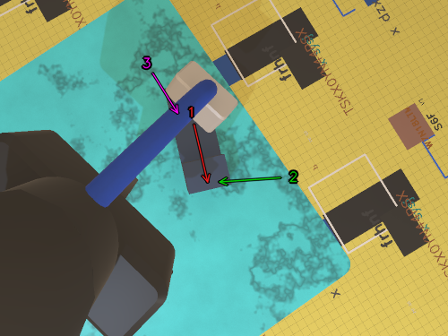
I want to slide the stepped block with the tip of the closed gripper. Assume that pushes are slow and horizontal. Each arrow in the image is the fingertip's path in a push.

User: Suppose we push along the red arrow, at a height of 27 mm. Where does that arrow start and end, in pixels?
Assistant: From [194, 124] to [207, 181]

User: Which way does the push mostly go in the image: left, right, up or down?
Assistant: down

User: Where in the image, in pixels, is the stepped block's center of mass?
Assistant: [198, 146]

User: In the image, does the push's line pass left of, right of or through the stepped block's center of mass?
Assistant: Through it

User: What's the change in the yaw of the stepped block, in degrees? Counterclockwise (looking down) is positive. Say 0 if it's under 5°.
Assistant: 0
